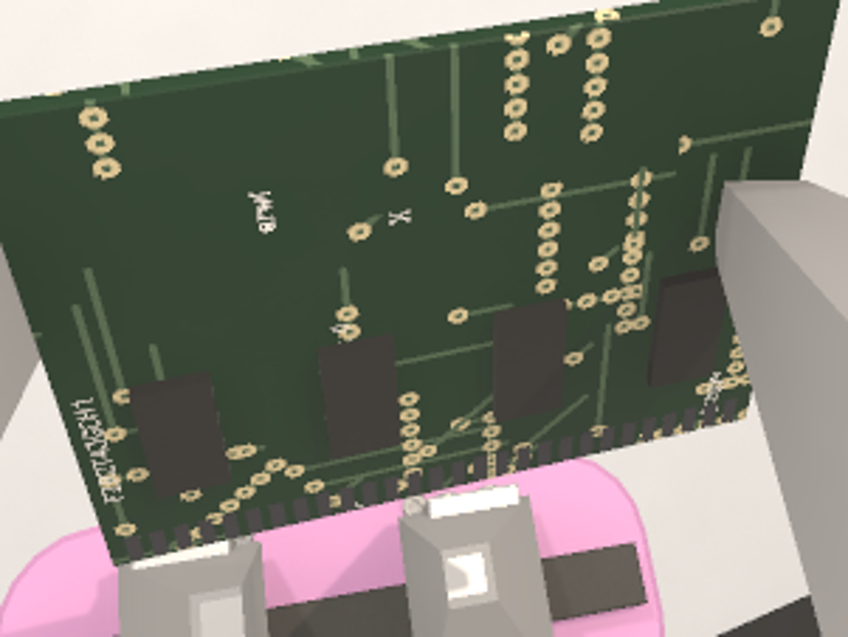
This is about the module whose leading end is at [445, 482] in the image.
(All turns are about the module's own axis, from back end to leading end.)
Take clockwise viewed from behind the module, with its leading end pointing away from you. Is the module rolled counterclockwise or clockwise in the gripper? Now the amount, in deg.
Counterclockwise, 14°
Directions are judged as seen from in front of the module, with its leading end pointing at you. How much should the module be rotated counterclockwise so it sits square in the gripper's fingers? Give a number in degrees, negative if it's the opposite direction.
14
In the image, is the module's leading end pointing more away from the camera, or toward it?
Away
